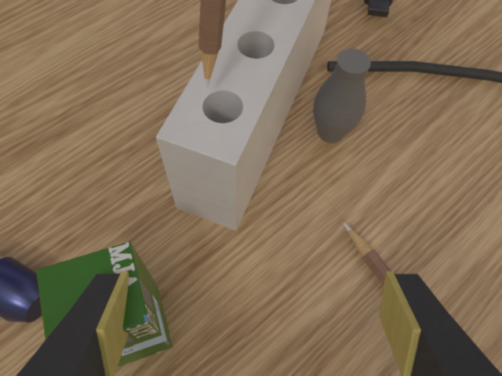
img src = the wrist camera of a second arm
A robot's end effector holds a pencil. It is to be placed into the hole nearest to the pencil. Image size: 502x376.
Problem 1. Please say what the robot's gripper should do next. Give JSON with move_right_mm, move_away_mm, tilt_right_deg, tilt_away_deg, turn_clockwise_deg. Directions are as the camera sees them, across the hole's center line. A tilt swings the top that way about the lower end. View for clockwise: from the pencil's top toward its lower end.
{"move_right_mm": 5.1, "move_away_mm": -2.9, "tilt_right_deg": -7, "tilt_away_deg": -4, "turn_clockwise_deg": 0}

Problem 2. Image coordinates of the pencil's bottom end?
(206, 86)

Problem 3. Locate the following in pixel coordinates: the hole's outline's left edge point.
(202, 107)

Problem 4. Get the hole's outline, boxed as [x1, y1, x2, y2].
[202, 90, 243, 123]

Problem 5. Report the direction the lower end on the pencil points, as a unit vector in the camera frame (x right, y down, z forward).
[-0.14, 0.52, 0.84]

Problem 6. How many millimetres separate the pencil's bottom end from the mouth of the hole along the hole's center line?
8 mm

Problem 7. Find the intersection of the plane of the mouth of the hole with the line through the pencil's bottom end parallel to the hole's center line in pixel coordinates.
(208, 101)

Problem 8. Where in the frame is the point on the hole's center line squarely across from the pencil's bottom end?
(222, 91)

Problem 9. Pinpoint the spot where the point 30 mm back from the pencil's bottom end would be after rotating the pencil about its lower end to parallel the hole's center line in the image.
(200, 16)
